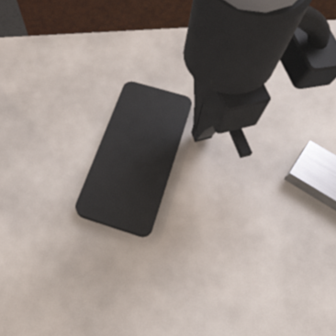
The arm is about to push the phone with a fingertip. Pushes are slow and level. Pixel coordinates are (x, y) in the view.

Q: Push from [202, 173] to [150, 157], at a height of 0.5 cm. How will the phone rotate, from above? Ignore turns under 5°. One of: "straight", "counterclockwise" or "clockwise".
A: straight

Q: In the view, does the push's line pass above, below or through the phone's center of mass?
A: Through it

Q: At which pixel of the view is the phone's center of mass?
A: [136, 153]

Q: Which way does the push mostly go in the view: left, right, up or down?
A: left
